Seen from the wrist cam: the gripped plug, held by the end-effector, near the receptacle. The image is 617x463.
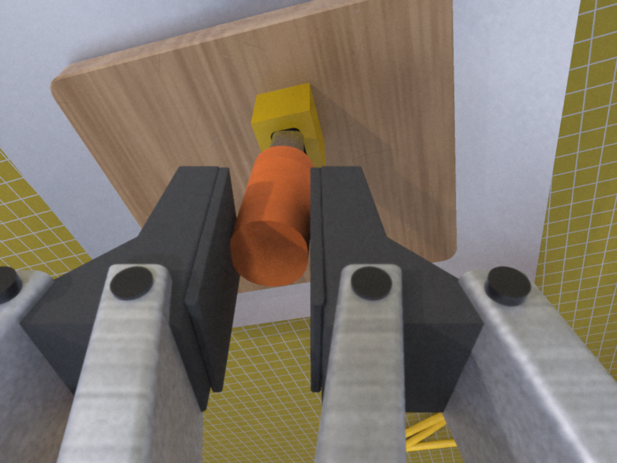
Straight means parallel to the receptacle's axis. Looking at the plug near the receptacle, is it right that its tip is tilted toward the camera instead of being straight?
No
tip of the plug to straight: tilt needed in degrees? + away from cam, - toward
-5.8°
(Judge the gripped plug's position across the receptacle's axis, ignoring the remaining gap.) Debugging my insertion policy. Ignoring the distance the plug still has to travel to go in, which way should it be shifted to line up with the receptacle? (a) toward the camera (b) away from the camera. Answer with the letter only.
b
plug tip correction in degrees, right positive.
-3.1
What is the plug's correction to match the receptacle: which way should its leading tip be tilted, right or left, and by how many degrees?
Left, 3.1 degrees
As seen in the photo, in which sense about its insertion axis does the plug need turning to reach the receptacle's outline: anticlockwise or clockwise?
anticlockwise
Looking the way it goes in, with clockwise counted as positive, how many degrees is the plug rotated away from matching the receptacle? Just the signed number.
+13.5
